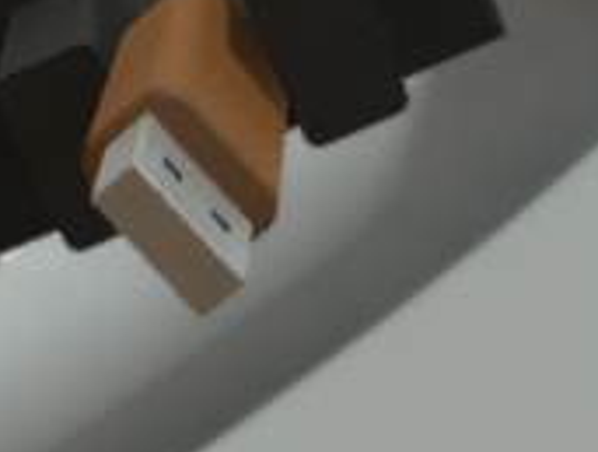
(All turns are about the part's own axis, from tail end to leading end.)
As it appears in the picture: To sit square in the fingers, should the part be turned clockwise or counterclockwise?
clockwise
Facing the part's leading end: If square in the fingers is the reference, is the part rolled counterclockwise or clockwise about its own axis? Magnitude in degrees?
18° counterclockwise
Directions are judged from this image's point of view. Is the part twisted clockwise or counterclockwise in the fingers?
counterclockwise
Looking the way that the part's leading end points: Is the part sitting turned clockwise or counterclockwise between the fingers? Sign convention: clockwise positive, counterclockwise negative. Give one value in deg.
18
